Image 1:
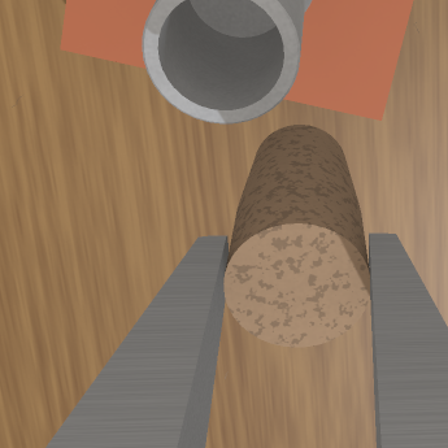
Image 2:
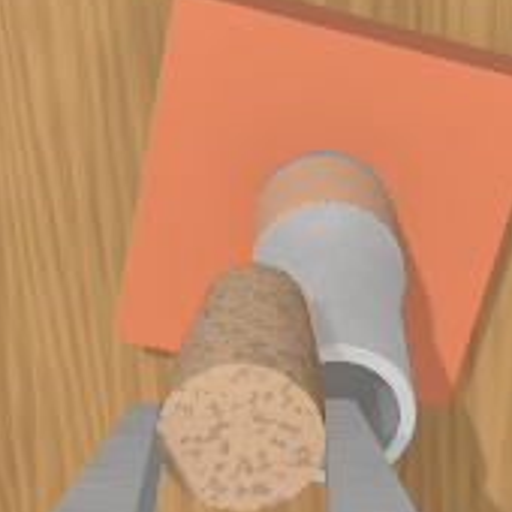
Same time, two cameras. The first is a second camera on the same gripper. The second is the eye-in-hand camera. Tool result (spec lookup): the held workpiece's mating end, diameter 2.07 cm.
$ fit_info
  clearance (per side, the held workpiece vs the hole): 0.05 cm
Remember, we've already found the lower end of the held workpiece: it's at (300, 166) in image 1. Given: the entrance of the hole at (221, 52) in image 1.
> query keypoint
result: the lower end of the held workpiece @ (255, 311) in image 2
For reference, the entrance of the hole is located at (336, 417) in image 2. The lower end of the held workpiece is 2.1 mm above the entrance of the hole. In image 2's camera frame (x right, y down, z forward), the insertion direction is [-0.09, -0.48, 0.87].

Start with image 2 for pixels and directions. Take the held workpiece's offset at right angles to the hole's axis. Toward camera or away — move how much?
20.9 mm away from the camera.
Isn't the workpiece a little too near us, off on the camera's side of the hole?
Yes
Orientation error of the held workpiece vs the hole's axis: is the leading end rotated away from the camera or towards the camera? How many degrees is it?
Away, 1 deg
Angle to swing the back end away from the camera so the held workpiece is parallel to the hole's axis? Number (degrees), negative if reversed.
1
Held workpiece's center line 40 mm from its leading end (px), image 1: (298, 282)
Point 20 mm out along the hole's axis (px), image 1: (209, 93)
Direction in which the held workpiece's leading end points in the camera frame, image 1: [-0.11, -0.48, 0.87]
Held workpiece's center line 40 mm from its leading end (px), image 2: (241, 434)
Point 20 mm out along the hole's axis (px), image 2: (340, 481)
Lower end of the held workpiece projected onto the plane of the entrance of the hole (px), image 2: (255, 305)
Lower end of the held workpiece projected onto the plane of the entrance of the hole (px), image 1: (300, 161)
